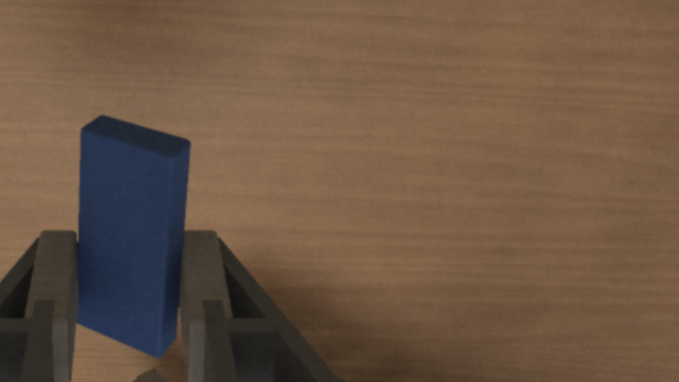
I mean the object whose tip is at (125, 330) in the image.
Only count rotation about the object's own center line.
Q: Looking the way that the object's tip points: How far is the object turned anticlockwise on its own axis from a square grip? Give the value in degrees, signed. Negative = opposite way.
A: -30

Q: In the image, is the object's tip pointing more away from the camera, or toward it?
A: Away
